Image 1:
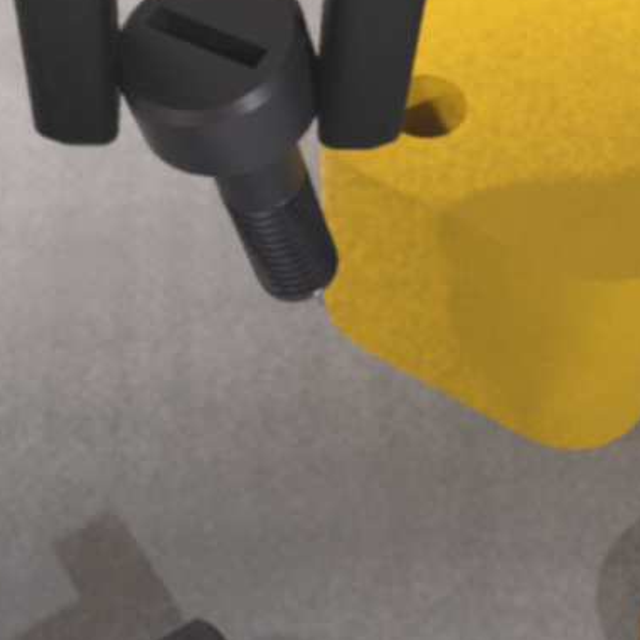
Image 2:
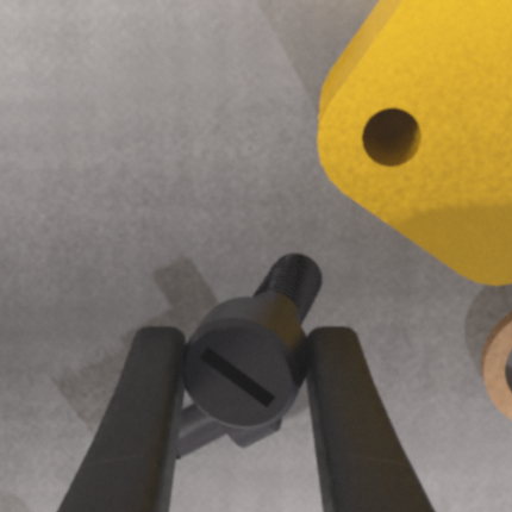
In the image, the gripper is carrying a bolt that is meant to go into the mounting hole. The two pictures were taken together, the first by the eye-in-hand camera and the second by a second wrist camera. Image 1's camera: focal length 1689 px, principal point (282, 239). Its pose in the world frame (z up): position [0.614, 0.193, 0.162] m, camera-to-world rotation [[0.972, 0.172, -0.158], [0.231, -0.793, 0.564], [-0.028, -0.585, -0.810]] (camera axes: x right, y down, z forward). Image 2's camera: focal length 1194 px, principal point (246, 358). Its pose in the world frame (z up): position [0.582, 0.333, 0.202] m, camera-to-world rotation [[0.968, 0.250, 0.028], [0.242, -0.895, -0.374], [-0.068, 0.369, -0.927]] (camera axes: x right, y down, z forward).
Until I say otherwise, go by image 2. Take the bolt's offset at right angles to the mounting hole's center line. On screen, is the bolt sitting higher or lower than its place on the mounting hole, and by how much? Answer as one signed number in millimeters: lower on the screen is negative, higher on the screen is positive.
-20.5 mm
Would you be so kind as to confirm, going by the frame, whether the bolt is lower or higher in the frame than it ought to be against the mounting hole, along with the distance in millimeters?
Lower, 20.5 mm
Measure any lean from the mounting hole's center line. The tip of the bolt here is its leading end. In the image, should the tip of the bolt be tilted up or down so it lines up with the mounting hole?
down
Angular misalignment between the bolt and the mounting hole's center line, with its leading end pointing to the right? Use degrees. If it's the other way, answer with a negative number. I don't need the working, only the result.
11
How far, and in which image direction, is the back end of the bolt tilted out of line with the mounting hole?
11° to the left
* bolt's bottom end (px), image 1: (298, 267)
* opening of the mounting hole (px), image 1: (425, 106)
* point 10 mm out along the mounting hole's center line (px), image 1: (429, 37)
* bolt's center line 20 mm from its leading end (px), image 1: (249, 144)
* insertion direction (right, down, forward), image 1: [0.03, 0.59, 0.81]
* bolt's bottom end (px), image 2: (297, 276)
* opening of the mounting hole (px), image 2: (391, 137)
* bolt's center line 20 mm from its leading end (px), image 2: (265, 330)
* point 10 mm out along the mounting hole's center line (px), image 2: (395, 152)
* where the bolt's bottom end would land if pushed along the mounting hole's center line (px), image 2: (297, 273)
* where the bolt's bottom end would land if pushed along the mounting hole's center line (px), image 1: (298, 278)
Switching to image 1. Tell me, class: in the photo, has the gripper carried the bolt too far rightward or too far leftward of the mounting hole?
It has carried it too far leftward.
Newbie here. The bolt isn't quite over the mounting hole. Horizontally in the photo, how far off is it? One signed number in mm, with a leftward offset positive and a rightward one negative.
+12.0 mm
